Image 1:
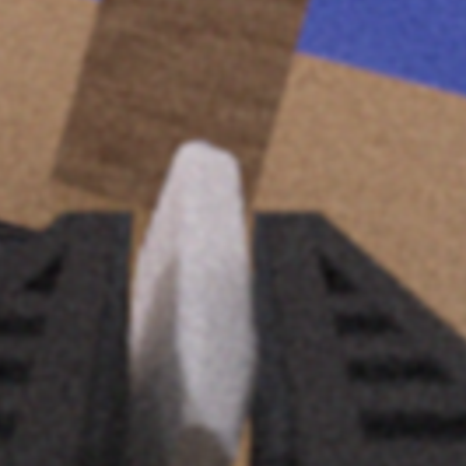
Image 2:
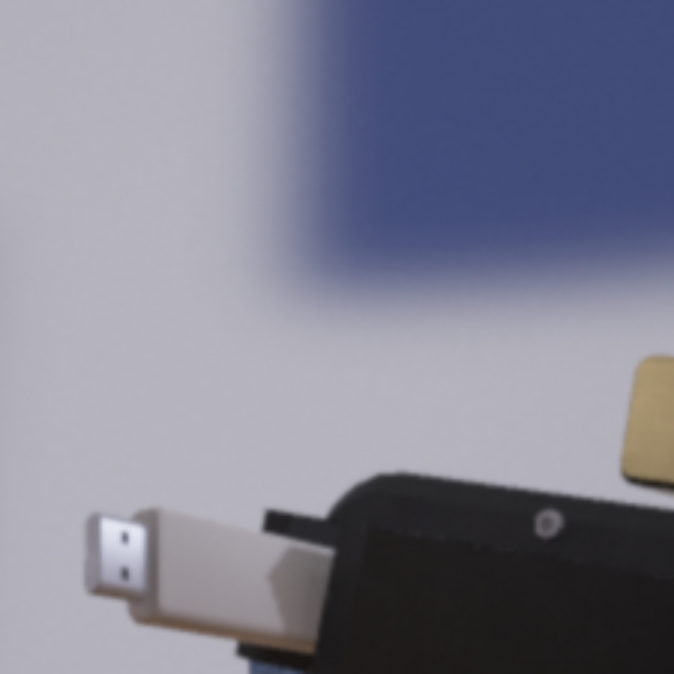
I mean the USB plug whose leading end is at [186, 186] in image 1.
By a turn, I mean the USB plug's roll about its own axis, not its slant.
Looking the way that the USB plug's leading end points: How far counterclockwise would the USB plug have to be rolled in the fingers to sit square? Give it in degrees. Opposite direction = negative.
19.3
